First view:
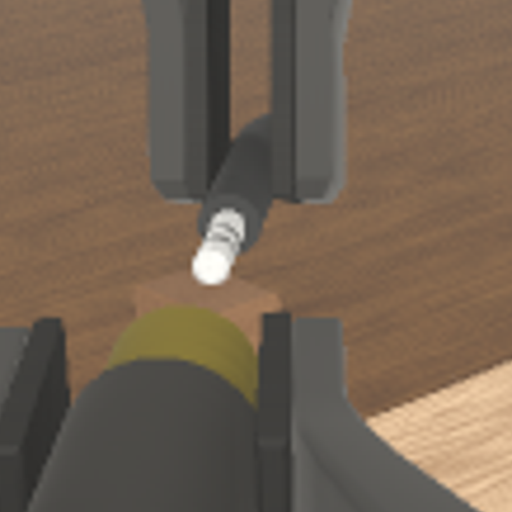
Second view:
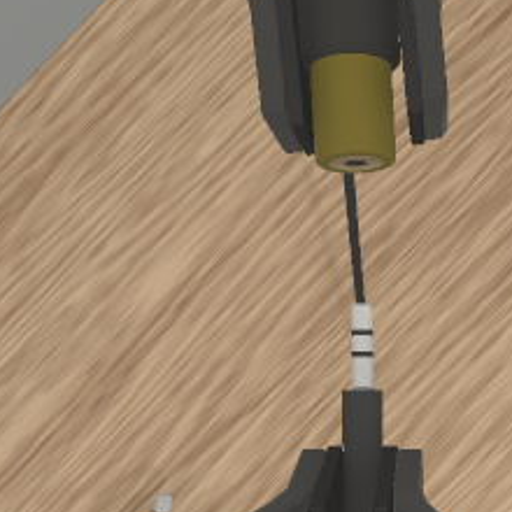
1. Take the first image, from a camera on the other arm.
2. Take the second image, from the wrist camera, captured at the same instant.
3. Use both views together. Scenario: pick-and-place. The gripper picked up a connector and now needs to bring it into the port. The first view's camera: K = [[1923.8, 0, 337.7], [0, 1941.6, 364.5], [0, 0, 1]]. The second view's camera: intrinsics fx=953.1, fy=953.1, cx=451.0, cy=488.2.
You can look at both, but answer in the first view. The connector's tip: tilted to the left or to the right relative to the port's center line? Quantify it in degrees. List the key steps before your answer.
Tip at (210, 269)
50 mm back along its center line: (268, 135)
If it were straight, that would be at (248, 135)
The difference has a component of 18.8 px to the right
At about 8.34 px/mm, that's 18.8 / 8.34 = 2.3 mm
Its rear end leans asin(2.3 / 50) = 3° that way, so its tip points to the left
So: left, 3 degrees
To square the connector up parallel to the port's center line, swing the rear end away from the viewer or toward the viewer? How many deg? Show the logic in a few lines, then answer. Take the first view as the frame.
Tip at (210, 269)
50 mm back along its center line: (268, 135)
If it were straight, that would be at (248, 135)
The difference has a component of 5.9 px toward the viewer
At about 8.13 px/mm, that's 5.9 / 8.13 = 0.7 mm
Its rear end leans asin(0.7 / 50) = 1° that way, so its tip points away from the viewer
So: away, 1 degree
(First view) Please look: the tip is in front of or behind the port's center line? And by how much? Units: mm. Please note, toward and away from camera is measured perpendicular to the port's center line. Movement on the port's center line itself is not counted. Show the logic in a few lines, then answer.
The first view: tip at (210, 269), port at (185, 377)
The second view: tip at (362, 304), port at (356, 163)
Let g be the gap along the axis, d the offset away from the first view's camera, and s the offset to the right in the first view
s ≈ -0.5 mm
In the first view it looks 10.5 mm out along the axis: 0.38 g - 0.92 d = 10.5
In the second view it looks 21.8 mm out along the axis: 0.96 g + 0.24 d + 0.1 s = 21.8
Solving: g = 23.2 mm, d = -1.8 mm
So: in front, 1.8 mm
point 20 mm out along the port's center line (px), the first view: (207, 298)
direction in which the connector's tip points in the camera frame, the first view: [-0.08, 0.36, -0.93]
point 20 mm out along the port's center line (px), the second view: (362, 286)
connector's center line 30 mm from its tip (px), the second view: (363, 487)
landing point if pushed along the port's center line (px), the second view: (354, 160)
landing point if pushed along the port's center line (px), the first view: (185, 356)
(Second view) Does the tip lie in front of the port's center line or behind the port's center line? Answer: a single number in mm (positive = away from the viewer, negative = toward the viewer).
-1.8
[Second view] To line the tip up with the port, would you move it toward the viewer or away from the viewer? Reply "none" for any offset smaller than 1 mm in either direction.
away
